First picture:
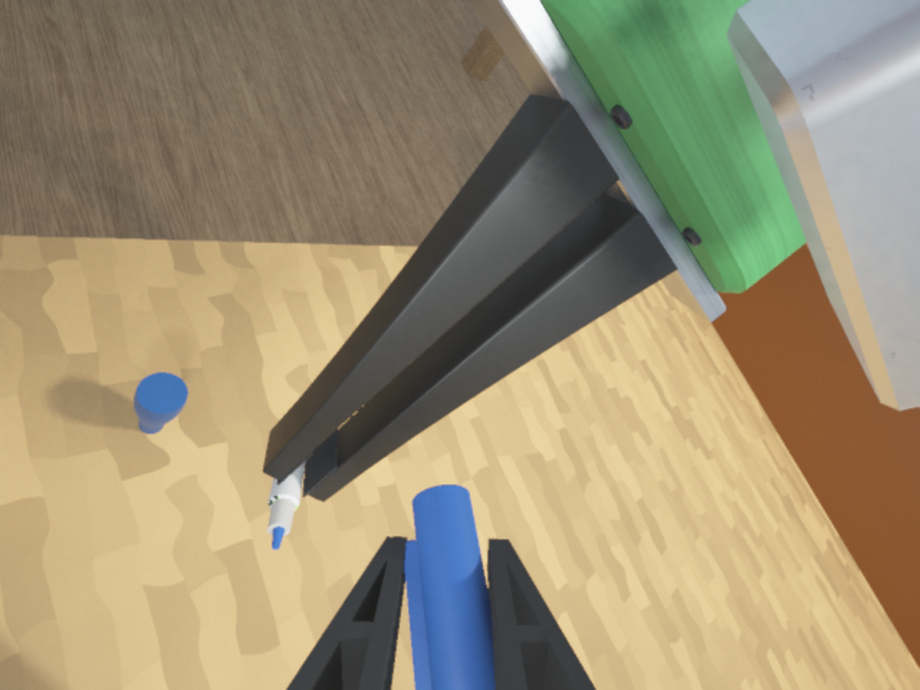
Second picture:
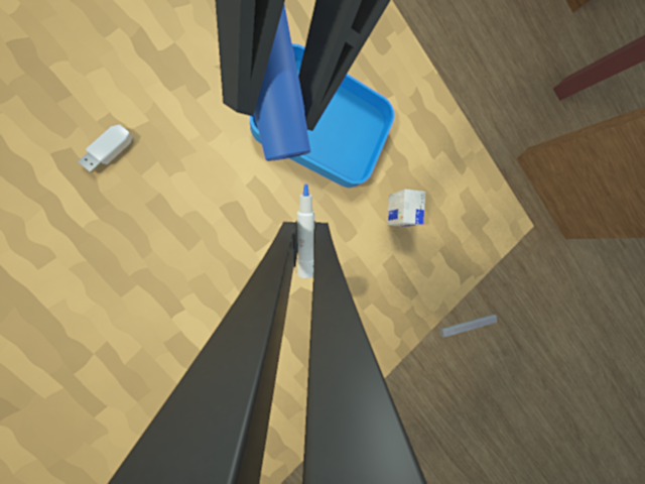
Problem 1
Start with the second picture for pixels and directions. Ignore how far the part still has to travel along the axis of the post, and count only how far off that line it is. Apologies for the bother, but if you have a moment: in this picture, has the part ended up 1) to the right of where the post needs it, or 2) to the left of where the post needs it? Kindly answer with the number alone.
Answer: 2

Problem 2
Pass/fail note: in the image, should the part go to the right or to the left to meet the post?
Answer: To the right

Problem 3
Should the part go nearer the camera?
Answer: No

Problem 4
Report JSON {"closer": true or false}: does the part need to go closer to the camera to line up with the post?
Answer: {"closer": false}

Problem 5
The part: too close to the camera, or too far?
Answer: Too close

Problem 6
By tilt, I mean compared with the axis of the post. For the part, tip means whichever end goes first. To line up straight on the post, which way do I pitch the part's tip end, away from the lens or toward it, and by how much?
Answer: Away from the lens, 9.8°

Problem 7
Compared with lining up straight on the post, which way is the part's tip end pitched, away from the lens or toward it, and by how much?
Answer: Toward the lens, 9.8°

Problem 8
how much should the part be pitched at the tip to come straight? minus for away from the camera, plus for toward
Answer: -9.8°

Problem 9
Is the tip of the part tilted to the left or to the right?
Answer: The tip is tilted to the right.
